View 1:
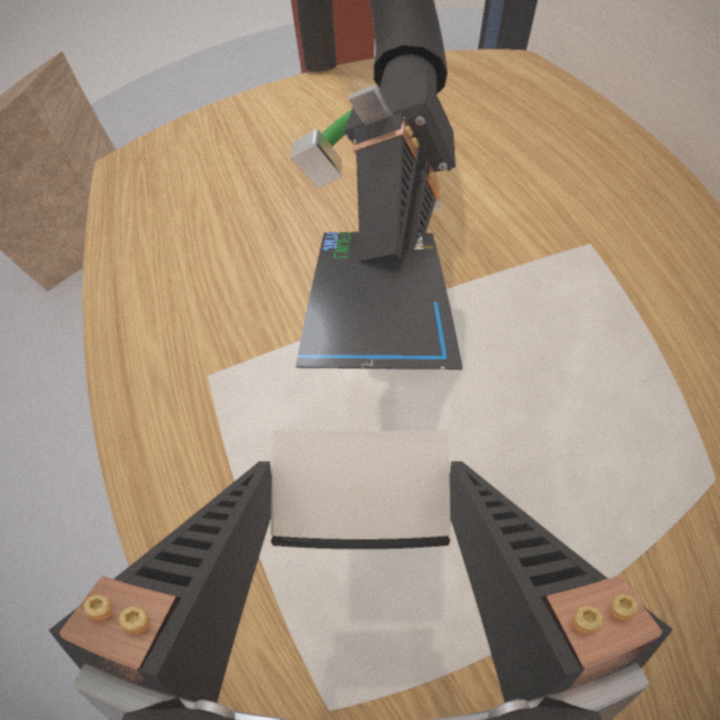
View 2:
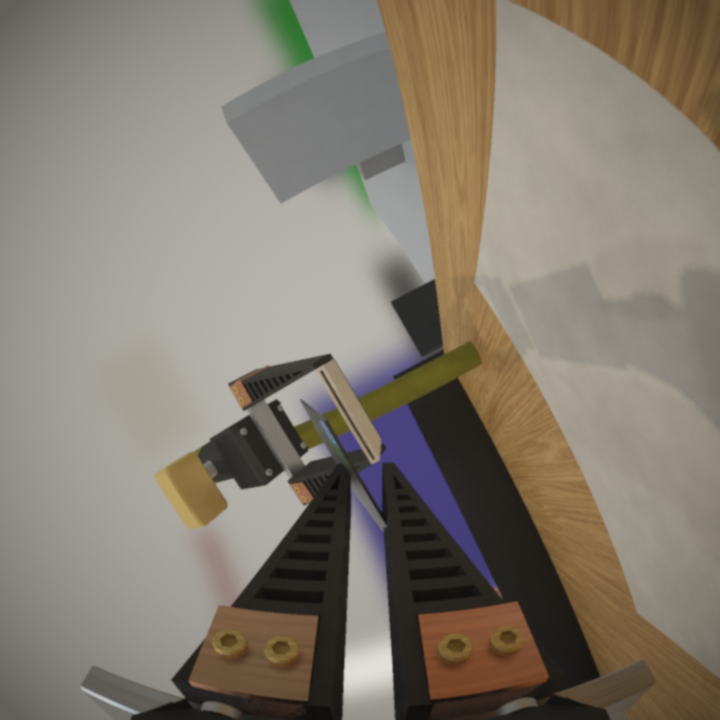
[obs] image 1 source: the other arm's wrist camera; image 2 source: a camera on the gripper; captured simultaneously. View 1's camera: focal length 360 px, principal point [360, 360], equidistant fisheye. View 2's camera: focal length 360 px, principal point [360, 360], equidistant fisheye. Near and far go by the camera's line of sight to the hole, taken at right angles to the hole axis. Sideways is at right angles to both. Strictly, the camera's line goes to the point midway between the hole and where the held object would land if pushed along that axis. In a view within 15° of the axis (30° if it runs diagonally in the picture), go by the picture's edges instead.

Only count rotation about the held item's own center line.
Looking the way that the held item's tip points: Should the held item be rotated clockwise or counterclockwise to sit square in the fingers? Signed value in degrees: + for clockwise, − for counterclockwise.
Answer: 28
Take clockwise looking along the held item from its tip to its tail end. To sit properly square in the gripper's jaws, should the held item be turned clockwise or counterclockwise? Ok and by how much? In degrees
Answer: 28° counterclockwise
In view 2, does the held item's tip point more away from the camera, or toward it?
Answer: away
